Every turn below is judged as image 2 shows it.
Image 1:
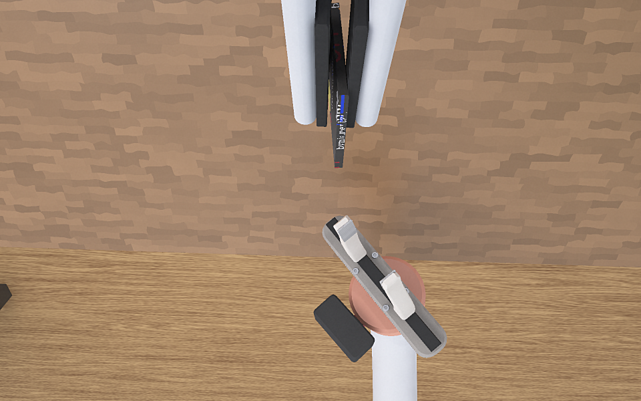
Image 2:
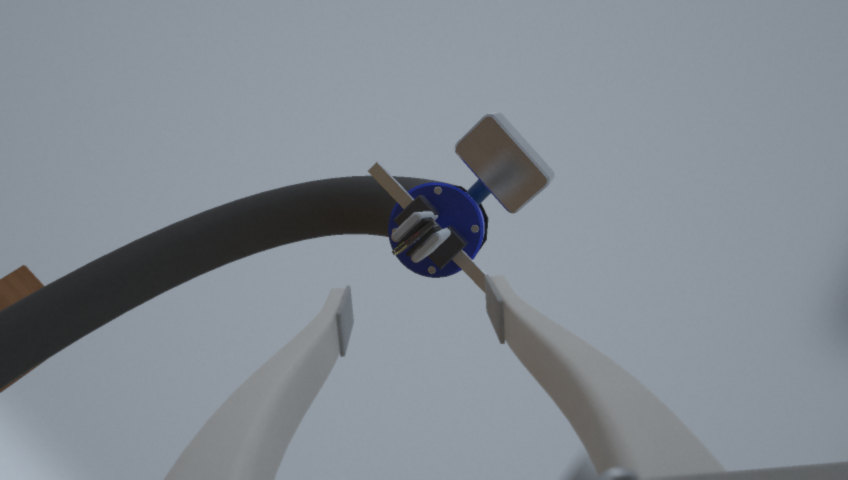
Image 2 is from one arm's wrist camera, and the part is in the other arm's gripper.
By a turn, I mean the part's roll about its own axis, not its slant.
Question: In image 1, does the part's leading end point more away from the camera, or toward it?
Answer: away
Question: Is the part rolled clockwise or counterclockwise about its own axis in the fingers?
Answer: clockwise
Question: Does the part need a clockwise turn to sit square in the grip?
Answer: no
